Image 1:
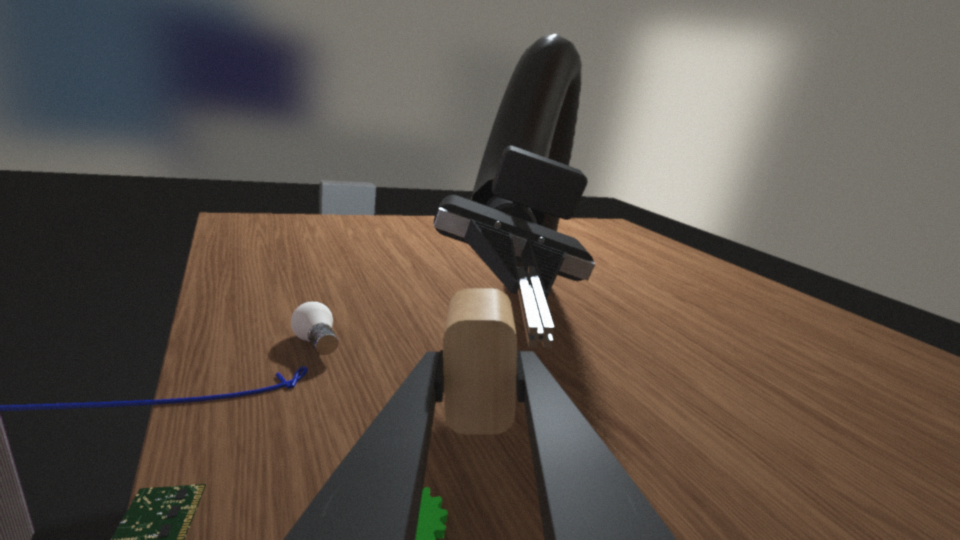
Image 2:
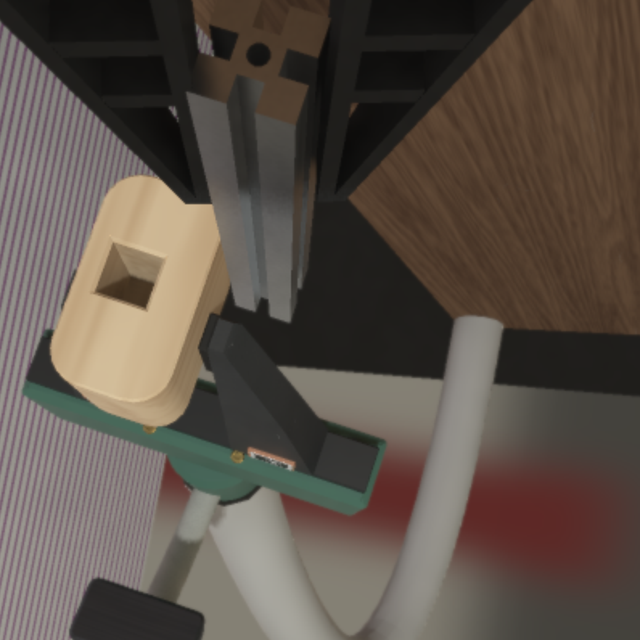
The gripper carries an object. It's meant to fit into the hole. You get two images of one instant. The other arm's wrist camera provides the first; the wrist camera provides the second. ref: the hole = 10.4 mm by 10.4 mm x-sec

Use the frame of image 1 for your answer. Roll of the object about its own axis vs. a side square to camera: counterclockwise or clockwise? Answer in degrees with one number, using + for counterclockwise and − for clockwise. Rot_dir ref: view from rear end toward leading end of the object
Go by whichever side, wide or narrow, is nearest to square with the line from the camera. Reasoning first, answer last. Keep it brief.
Across its leading end, its midline runs from (529, 337) to (552, 337)
Square to the camera, that would run from (529, 339) to (552, 334)
So it's rolled about 15° counterclockwise
Answer: 15
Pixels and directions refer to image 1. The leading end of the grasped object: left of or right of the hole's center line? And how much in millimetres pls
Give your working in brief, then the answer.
Leading end at (540, 337), hole at (474, 343)
Gap along the axis ≈ 10.9 mm
Pushed straight in, it lands at (544, 349)
Its miss has a component of 68.8 px right
Scale that way ≈ 2.52 px/mm
Offset = 68.8 / 2.52 = 27.3 mm
Answer: Right, 27.3 mm
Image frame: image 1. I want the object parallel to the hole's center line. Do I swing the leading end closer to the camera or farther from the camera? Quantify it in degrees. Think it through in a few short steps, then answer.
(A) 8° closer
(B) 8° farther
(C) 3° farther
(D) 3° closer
Leading end at (540, 337)
50 mm back along its center line: (529, 289)
If it were straight, that would be at (528, 294)
The difference has a component of 4.6 px closer to the camera
At about 1.77 px/mm, that's 4.6 / 1.77 = 2.6 mm
Its rear end leans asin(2.6 / 50) = 3° that way, so its leading end points farther from the camera
Answer: D
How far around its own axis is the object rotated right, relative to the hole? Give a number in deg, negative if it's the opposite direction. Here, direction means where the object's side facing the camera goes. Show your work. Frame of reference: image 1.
Across its leading end, its midline runs from (529, 337) to (552, 337)
Matched to the hole, that would run from (529, 337) to (552, 337)
So it's rolled about 0°
Answer: 0
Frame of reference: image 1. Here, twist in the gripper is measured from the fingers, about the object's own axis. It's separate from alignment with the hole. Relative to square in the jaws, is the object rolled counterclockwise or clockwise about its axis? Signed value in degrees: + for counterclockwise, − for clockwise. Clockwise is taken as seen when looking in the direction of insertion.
-19
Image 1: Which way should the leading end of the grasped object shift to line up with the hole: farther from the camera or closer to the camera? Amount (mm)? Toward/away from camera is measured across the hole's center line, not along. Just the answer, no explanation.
Closer, 6.4 mm
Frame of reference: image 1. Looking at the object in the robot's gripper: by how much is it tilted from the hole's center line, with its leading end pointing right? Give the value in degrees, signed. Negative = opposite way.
-1
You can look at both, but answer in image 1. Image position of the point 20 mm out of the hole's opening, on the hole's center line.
(474, 322)
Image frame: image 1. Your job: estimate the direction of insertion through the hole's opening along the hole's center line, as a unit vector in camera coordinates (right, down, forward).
[0.00, 0.31, -0.95]
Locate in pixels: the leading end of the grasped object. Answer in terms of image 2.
(271, 287)
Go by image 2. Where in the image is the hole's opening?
(128, 273)
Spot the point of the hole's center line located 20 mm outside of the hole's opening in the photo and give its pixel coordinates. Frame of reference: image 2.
(107, 231)
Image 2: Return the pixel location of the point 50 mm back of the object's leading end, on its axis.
(264, 163)
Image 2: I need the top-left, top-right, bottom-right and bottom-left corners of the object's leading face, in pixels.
(253, 252), (307, 269), (289, 322), (235, 305)
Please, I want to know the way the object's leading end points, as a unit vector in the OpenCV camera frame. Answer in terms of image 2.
[0.02, 0.05, 1.00]
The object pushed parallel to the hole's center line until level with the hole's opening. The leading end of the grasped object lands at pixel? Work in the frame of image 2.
(271, 306)
